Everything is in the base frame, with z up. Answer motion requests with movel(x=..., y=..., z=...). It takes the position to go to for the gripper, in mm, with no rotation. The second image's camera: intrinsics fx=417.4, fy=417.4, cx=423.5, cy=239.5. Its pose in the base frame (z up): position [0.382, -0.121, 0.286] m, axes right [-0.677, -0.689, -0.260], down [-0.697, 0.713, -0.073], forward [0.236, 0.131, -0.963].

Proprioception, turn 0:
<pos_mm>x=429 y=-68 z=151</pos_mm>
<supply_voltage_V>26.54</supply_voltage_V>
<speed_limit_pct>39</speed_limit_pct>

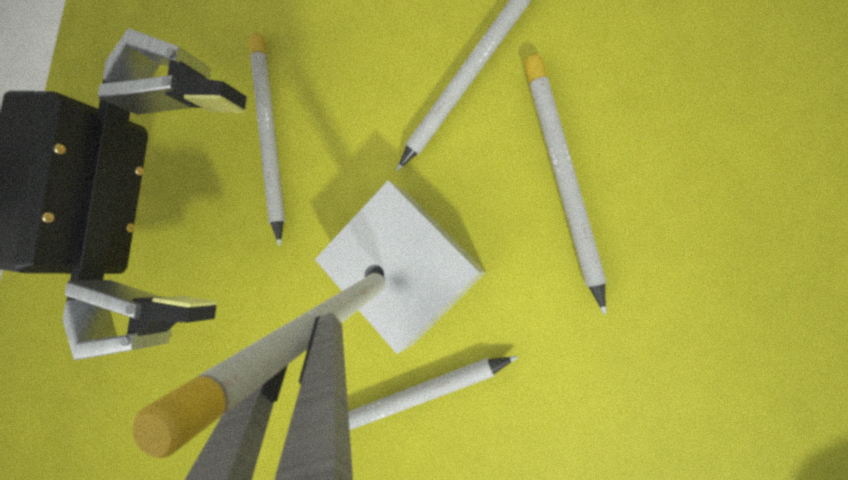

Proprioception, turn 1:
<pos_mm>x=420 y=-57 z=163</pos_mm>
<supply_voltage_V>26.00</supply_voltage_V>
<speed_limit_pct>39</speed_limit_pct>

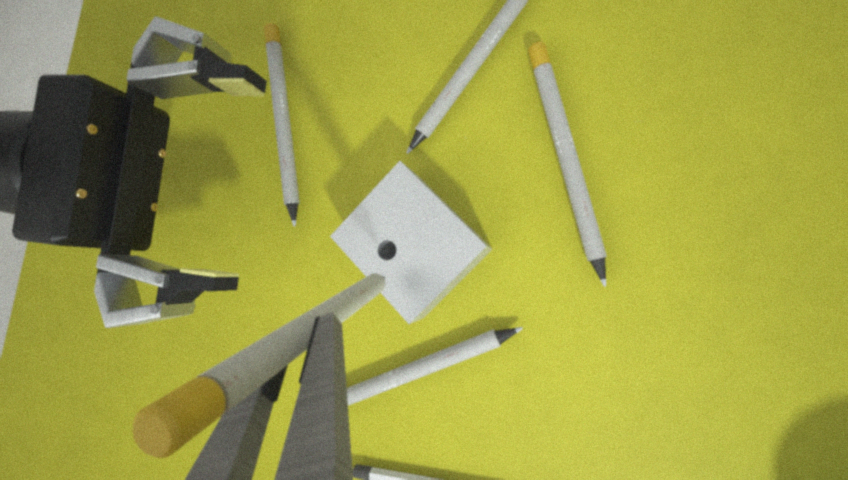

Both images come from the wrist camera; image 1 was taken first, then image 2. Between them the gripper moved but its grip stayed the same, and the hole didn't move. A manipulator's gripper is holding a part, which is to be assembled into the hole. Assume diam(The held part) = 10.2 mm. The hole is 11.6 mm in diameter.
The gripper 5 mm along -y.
movel(x=420, y=-62, z=163)

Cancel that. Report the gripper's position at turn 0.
x=429 y=-68 z=151
